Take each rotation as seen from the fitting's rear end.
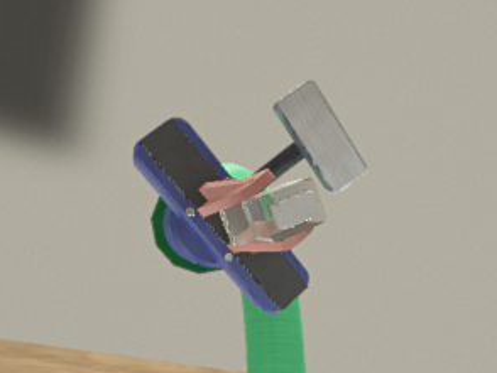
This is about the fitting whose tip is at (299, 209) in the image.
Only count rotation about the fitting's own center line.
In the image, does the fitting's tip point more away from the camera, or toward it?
Toward

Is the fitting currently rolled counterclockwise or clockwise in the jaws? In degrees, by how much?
18 deg counterclockwise
